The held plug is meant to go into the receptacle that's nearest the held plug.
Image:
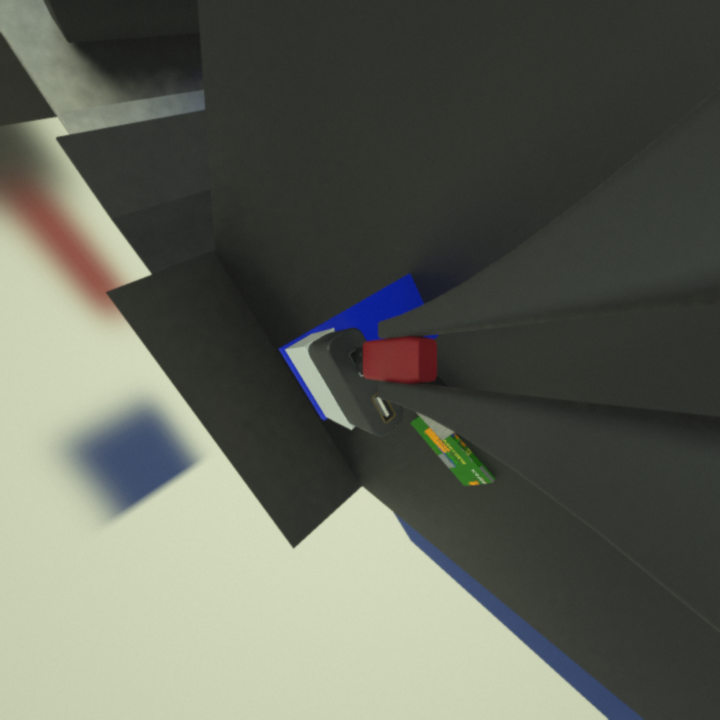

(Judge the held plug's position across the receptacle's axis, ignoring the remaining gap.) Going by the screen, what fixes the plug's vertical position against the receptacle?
Bring it lower
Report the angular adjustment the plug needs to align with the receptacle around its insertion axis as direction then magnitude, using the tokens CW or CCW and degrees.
CCW 31
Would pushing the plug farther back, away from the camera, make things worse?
No
